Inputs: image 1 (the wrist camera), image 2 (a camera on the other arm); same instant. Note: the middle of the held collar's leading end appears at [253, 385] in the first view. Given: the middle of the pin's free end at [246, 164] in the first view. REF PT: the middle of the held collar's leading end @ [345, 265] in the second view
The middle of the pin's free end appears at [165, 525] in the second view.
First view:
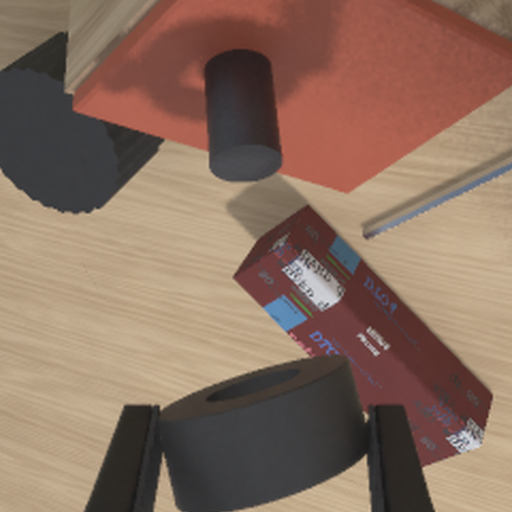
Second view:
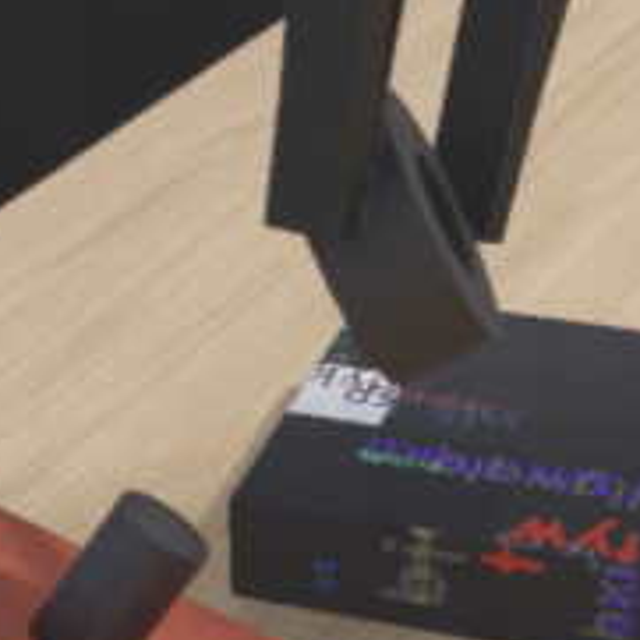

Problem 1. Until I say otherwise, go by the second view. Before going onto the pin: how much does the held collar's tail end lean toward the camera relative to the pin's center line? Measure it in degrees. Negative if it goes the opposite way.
0
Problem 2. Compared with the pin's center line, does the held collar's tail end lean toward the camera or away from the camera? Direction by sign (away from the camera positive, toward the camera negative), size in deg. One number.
0
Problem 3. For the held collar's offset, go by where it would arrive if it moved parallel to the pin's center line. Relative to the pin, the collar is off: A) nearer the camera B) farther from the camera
A
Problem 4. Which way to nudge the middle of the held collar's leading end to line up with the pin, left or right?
Right
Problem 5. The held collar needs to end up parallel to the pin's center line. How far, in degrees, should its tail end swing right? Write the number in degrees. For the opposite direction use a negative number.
-26
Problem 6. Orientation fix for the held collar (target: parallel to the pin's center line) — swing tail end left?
Yes
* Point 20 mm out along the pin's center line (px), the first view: [254, 257]
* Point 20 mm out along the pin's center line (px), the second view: [249, 410]
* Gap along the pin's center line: 43.2 mm
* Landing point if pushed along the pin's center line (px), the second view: [157, 524]
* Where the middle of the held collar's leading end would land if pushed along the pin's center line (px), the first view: [235, 164]
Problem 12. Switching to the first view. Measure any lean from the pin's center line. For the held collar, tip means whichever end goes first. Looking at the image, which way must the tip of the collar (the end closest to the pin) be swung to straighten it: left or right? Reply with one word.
right
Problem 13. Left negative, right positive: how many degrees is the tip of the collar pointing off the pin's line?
-10°
